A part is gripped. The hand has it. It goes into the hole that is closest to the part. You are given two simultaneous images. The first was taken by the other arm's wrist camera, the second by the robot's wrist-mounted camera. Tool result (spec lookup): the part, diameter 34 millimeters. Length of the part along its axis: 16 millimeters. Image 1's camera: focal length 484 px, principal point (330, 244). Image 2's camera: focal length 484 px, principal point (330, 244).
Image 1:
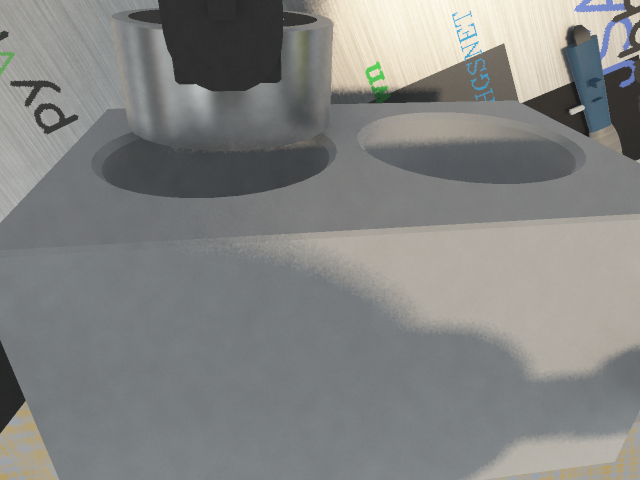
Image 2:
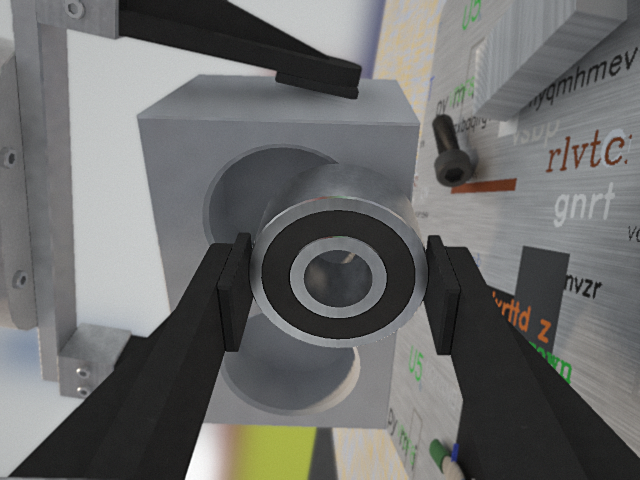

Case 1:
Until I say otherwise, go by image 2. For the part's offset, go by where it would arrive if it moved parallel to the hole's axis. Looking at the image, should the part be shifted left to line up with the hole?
Yes
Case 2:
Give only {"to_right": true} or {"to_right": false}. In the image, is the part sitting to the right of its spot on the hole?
{"to_right": true}
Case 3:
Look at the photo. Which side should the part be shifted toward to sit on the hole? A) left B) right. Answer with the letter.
A
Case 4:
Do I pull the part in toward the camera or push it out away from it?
Pull it in toward the camera, 0.7 mm.
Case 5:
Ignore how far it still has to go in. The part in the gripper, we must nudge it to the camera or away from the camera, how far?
To the camera, 0.7 mm.
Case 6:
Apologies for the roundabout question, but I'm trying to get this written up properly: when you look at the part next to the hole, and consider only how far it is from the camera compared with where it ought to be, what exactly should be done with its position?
Move it closer to the camera
